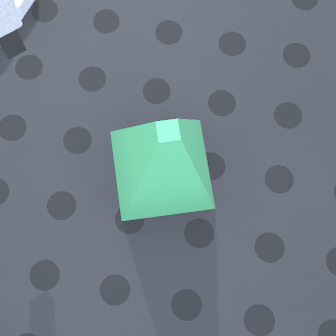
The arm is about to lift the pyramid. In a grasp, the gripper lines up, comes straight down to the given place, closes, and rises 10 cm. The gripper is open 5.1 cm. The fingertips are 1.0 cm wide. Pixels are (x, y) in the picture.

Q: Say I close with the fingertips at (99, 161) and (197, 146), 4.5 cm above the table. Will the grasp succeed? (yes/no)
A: yes
